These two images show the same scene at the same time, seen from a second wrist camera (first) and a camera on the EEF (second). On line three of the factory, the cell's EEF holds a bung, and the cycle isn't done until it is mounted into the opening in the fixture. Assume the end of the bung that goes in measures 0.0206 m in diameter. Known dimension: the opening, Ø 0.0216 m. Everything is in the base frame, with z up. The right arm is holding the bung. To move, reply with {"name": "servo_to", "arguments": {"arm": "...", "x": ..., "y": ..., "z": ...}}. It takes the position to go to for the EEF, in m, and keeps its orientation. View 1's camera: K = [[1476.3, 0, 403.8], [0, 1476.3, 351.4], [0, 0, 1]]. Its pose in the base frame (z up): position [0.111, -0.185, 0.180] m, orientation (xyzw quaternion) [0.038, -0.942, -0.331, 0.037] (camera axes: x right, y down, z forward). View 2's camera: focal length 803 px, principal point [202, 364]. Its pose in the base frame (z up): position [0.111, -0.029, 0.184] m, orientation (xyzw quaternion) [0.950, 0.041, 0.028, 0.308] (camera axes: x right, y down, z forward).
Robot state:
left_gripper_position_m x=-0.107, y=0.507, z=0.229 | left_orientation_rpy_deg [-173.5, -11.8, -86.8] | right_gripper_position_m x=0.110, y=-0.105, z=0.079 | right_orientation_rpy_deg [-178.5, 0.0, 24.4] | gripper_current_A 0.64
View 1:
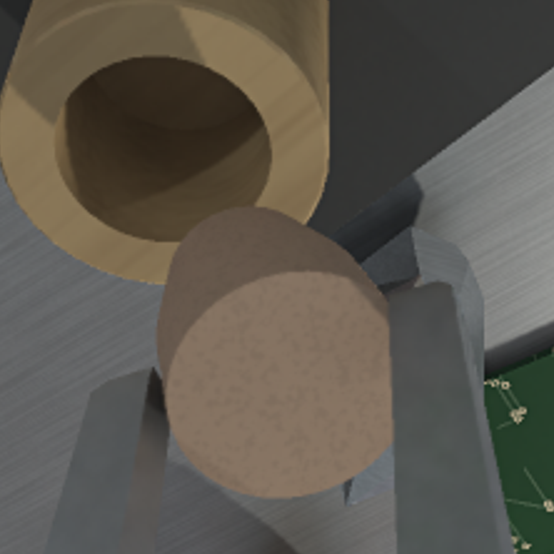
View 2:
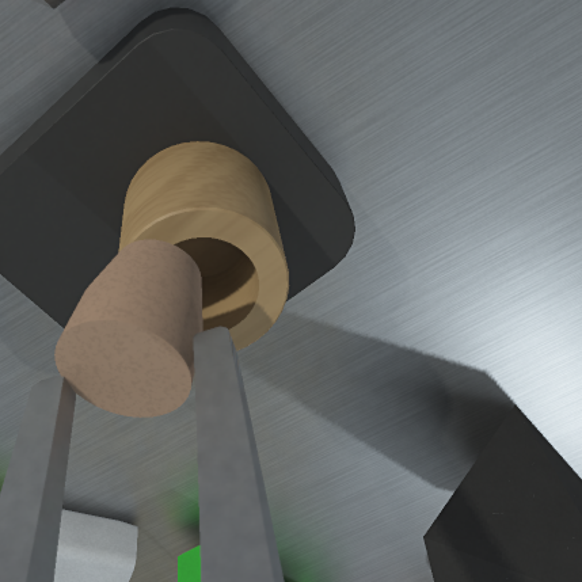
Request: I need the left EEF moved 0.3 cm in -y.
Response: {"name": "servo_to", "arguments": {"arm": "left", "x": -0.107, "y": 0.504, "z": 0.229}}
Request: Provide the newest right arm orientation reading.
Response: [-178.5, 0.0, 24.4]
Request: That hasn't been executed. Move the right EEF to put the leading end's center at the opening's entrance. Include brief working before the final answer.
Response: Now at x=0.110, y=-0.105, z=0.079
Move by x=0.009, y=-0.008, z=-0.010
x: 0.110 + 0.009 = 0.119
y: -0.105 - 0.008 = -0.113
z: 0.079 - 0.010 = 0.069
Answer: {"name": "servo_to", "arguments": {"arm": "right", "x": 0.119, "y": -0.113, "z": 0.069}}
